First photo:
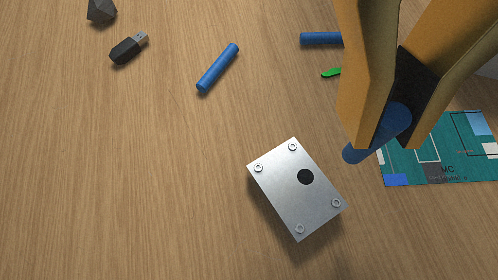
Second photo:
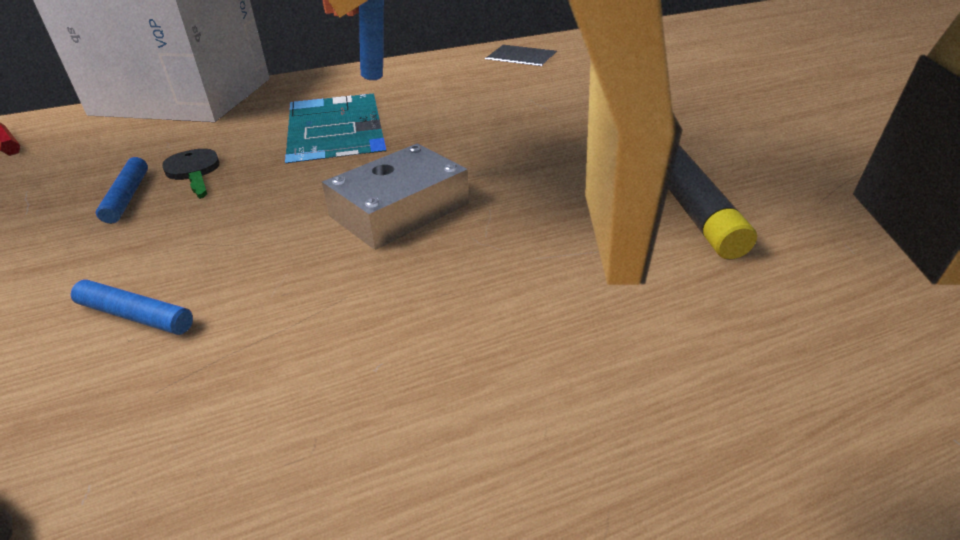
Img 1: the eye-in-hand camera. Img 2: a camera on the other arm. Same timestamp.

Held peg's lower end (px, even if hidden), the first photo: (351, 155)
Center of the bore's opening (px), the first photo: (305, 176)
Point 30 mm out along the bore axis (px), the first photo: (315, 159)
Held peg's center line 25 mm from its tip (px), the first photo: (368, 139)
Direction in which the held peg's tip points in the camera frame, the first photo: [0.11, 0.29, 0.95]
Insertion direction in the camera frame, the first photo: [0.02, 0.42, 0.91]
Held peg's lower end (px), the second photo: (371, 76)
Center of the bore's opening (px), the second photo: (383, 169)
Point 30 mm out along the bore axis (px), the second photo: (374, 106)
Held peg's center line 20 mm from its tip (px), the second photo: (371, 30)
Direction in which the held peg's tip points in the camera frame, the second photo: [-0.12, 0.74, 0.66]
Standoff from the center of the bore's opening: 37.4 mm
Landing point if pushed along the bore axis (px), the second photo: (382, 154)
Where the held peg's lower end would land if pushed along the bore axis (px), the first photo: (331, 177)
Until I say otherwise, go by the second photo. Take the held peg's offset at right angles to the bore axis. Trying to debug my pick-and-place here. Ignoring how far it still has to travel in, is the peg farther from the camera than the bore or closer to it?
Farther
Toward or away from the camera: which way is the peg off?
Away from the camera
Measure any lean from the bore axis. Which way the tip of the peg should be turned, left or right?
It should be turned to the right.
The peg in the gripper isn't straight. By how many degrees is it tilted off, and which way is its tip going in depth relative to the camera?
5°, tip away from the camera
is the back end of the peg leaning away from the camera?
no
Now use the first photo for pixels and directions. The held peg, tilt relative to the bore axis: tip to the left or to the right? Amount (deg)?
5 deg right
